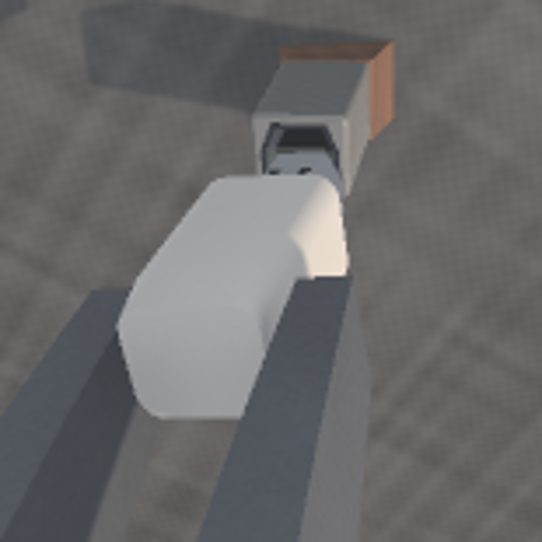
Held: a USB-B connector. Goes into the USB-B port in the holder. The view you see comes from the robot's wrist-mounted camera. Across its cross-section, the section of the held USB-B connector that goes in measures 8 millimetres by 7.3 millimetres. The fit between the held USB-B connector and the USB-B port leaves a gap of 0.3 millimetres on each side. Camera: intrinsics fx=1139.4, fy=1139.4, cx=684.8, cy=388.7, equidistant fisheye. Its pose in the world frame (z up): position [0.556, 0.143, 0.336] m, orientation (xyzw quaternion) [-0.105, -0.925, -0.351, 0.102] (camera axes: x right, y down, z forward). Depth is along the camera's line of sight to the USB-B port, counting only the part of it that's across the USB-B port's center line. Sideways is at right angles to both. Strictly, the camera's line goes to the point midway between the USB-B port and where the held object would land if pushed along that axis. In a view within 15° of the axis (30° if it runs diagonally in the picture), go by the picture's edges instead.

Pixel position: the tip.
(307, 181)

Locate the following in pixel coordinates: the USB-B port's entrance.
(300, 157)

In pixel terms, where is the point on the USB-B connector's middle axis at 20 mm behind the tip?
(254, 264)

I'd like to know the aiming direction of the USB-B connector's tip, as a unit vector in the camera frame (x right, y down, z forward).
[-0.02, -0.56, 0.83]

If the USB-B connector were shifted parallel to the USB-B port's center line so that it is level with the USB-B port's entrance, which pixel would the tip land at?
(327, 132)

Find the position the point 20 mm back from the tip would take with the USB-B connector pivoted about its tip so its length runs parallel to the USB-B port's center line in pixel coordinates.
(268, 279)

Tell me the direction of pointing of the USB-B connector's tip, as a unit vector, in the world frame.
[-0.22, 0.14, -0.96]

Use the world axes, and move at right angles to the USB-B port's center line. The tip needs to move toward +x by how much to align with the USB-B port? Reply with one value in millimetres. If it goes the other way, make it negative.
+4

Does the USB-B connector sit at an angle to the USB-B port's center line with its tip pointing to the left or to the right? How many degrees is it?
5° right

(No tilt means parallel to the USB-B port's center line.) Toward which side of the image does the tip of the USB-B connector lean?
Right

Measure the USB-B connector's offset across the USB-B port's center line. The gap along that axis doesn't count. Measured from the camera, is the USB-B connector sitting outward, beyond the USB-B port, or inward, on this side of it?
Inward

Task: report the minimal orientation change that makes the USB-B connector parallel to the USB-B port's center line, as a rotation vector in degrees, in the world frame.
[-5, -3, 1]

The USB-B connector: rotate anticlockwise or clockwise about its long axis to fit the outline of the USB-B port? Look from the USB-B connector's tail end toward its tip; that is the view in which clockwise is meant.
clockwise

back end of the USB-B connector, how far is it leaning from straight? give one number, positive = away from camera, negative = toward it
-3°

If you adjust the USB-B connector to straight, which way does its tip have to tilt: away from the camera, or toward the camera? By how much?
Toward the camera, 3 degrees

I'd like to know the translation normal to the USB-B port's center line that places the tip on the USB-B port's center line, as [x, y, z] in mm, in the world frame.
[4.4, 2.6, -0.7]
